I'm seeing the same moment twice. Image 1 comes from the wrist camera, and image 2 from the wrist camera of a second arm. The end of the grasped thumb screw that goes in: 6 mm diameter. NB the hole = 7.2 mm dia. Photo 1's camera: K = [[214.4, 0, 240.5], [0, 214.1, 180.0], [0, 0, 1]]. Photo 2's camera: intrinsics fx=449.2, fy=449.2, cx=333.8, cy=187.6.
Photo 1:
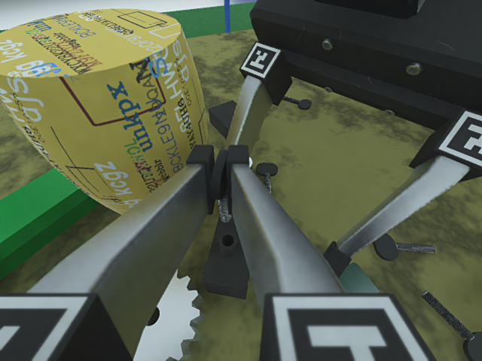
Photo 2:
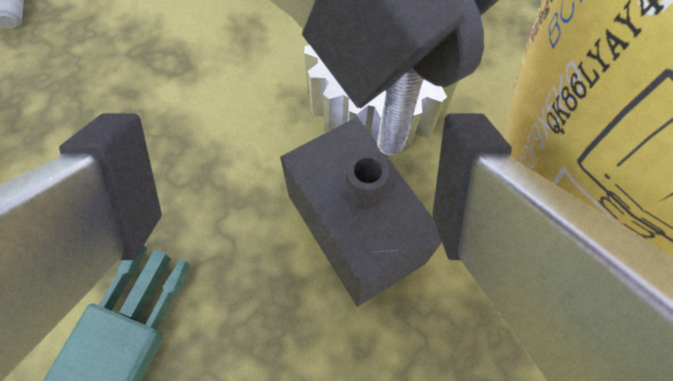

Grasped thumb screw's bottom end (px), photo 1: x=225, y=217
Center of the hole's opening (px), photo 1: x=227, y=240
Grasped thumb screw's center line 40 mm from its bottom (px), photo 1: x=221, y=166
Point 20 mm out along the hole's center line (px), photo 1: x=226, y=224
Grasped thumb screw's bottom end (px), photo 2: x=390, y=143
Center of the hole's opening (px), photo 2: x=367, y=170
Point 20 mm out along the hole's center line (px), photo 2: x=375, y=128
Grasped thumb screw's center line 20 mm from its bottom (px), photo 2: x=404, y=85
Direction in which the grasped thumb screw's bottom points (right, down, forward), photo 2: [0.00, 0.41, 0.91]
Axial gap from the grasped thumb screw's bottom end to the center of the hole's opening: 19.0 mm
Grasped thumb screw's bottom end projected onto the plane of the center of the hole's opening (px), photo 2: x=381, y=182
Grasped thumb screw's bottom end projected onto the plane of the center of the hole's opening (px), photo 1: x=227, y=233

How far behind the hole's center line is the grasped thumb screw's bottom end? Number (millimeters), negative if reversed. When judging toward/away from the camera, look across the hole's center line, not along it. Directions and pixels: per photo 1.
4.6

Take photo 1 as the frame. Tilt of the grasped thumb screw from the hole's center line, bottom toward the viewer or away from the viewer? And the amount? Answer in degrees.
Away, 0.1°

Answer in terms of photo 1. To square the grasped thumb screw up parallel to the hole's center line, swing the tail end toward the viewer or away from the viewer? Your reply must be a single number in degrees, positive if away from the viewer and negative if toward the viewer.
0.1
